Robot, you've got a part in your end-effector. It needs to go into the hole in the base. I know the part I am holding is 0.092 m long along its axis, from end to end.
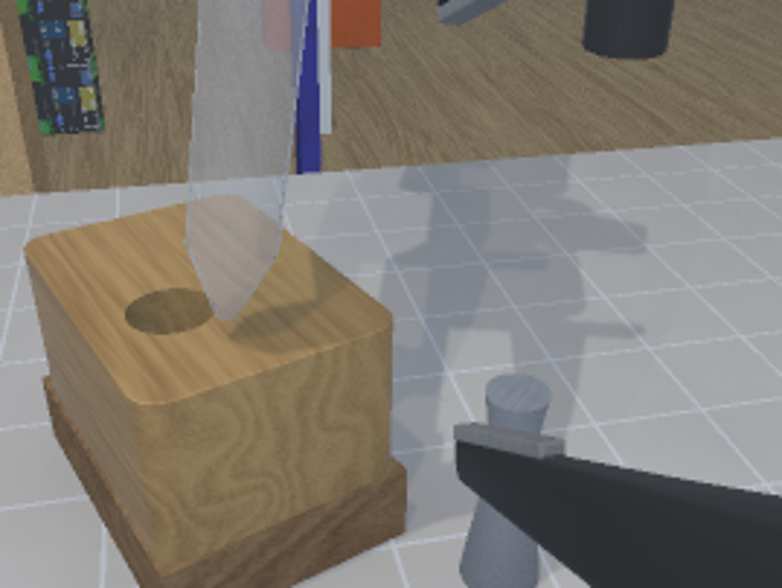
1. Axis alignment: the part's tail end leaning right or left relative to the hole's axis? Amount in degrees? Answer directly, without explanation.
9° right
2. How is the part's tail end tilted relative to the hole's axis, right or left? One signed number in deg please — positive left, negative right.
-9
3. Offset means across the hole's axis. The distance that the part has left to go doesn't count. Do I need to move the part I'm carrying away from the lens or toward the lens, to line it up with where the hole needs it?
I need to move it away from the lens.
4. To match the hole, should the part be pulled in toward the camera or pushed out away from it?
Pushed out
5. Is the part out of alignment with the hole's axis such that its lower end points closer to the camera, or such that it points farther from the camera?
Farther
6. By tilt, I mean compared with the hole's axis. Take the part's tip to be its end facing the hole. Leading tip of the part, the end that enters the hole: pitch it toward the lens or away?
Toward the lens
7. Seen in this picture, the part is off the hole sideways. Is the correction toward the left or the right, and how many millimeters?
Toward the left, 13 mm
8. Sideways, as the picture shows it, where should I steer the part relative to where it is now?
Further left
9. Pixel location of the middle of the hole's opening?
(170, 310)
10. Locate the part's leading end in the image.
(226, 314)
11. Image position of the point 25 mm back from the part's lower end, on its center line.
(234, 217)
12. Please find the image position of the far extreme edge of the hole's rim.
(169, 288)
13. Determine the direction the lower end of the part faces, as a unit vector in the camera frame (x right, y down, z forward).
[-0.17, 0.84, 0.52]
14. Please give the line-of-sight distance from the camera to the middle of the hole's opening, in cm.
23.3 cm
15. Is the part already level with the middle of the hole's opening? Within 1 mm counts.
No
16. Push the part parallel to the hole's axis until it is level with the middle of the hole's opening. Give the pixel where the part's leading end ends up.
(228, 339)
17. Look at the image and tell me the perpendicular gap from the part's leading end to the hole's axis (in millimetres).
20
